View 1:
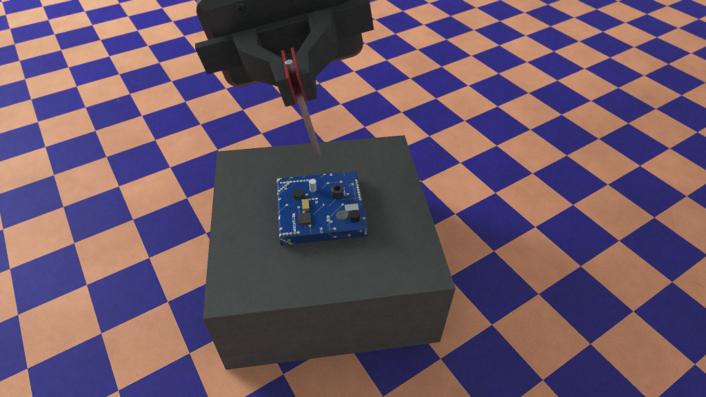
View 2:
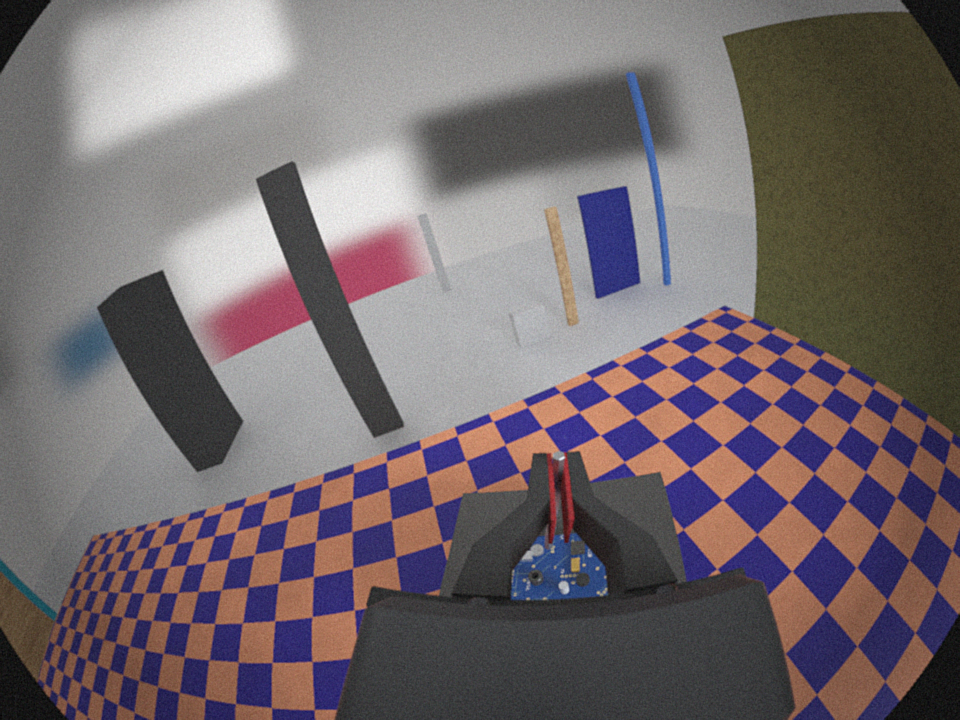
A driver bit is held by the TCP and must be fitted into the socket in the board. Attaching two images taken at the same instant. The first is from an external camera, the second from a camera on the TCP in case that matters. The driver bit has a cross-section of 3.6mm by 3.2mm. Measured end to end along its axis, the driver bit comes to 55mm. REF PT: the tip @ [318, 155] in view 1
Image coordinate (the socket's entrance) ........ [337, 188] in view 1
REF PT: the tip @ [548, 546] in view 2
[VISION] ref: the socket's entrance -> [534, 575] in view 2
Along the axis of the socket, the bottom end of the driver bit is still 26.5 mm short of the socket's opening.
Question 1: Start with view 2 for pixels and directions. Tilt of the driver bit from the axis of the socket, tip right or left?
left

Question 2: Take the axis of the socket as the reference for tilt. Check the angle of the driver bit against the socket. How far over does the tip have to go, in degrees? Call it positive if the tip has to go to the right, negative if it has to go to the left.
+10°

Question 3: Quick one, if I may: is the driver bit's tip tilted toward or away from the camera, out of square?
Away

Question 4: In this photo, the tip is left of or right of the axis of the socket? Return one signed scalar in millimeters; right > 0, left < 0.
+9.3

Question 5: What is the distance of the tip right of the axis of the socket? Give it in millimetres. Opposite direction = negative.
+9.3

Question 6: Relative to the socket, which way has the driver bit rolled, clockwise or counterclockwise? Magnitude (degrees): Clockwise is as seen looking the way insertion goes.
Hard to tell from this view: somewhere between 8° clockwise and 27° counterclockwise. A closer look or another angle would help.

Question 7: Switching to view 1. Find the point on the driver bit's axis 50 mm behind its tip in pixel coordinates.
[292, 71]

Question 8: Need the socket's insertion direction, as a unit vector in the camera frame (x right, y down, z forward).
[0.00, 0.69, 0.73]

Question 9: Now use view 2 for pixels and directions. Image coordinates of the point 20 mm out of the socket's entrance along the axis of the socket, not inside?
[527, 557]

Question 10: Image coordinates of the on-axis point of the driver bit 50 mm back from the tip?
[557, 466]

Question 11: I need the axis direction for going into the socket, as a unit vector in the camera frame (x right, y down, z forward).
[0.27, 0.85, 0.45]

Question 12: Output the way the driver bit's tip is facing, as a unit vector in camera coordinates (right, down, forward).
[0.10, 0.87, 0.49]

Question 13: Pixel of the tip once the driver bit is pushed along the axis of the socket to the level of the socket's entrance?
[555, 571]

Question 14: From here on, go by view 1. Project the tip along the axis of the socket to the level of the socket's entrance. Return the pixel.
[321, 192]
